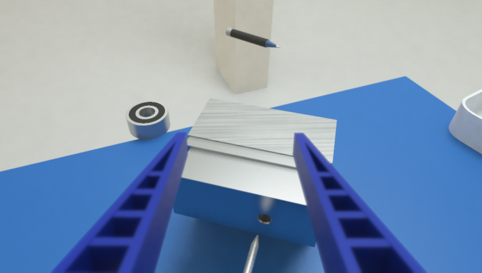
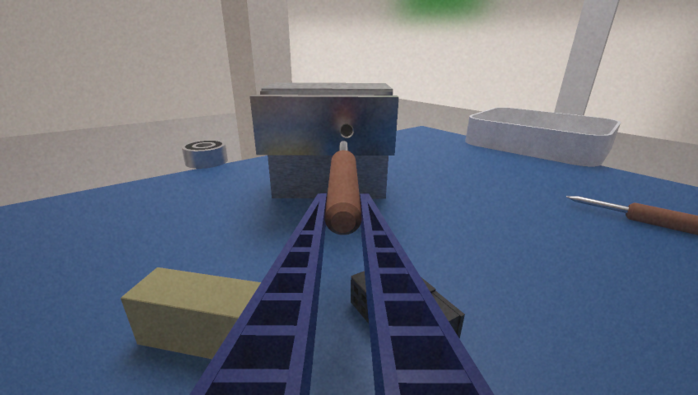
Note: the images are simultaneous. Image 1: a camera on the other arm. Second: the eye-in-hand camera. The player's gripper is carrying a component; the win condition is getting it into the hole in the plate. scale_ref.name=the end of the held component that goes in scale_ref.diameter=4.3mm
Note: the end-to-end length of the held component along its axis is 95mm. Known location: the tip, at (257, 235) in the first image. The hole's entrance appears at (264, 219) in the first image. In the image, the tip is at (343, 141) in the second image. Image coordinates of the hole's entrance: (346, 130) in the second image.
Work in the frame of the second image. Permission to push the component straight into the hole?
Not yet. Move the component 1.8 mm right and 4.4 mm up in the image. Then slide it straight in.
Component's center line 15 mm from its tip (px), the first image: (250, 260)
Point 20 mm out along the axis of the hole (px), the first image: (255, 251)
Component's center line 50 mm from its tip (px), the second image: (343, 171)
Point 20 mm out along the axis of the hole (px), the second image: (346, 139)
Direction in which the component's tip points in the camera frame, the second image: [0.00, -0.42, 0.91]
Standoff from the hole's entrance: 8.0 mm
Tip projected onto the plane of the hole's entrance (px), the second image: (343, 138)
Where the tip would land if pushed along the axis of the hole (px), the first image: (260, 223)
